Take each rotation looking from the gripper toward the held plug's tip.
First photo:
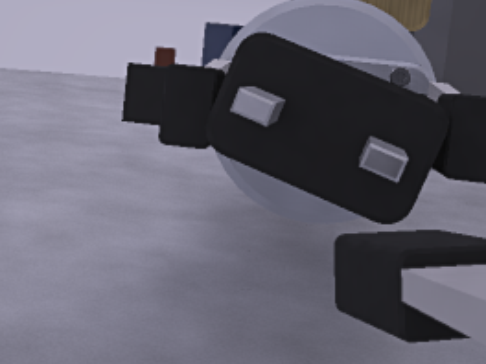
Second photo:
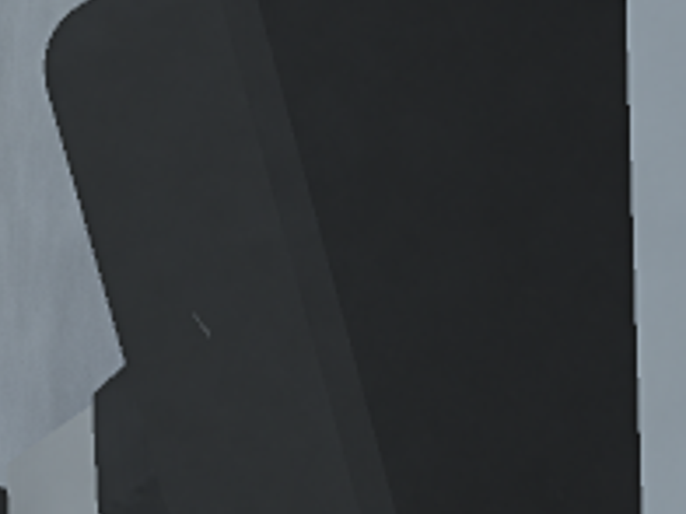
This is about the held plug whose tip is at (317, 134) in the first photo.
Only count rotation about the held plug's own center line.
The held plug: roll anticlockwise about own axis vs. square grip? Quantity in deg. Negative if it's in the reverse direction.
16
